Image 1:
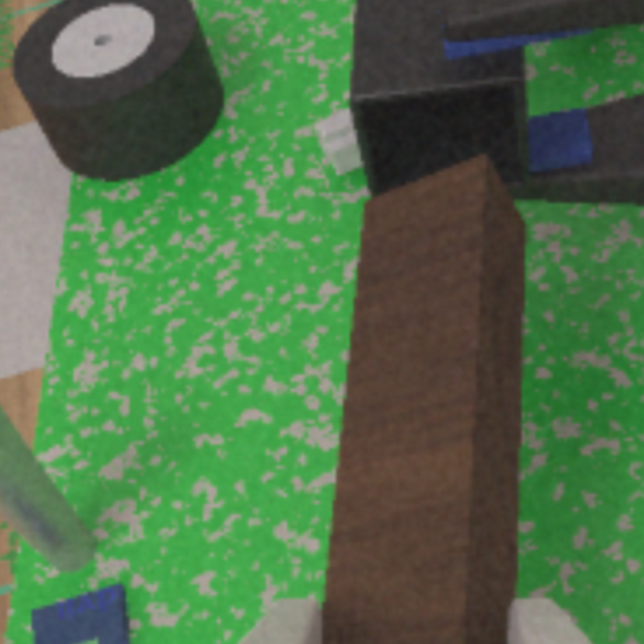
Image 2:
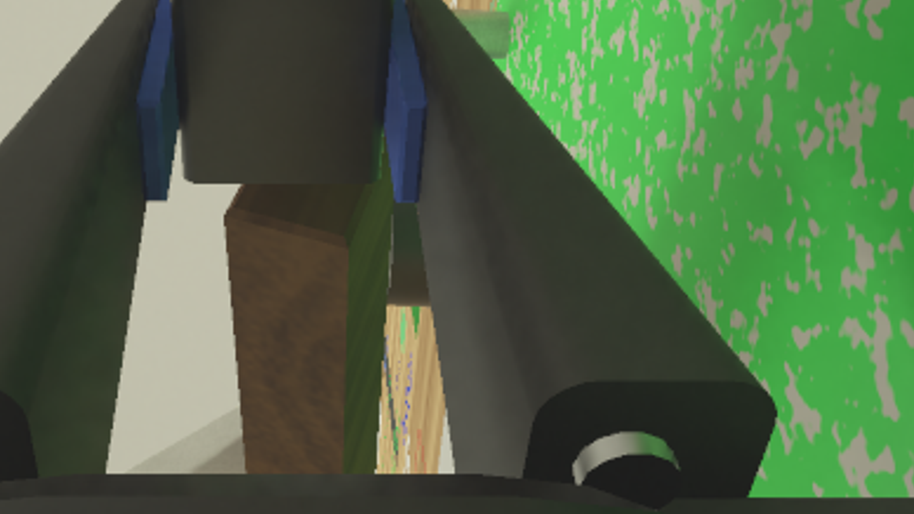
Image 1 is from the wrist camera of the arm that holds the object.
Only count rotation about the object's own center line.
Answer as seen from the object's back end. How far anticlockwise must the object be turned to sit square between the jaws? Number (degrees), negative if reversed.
-29
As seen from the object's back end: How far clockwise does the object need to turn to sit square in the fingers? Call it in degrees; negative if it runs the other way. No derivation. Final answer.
29
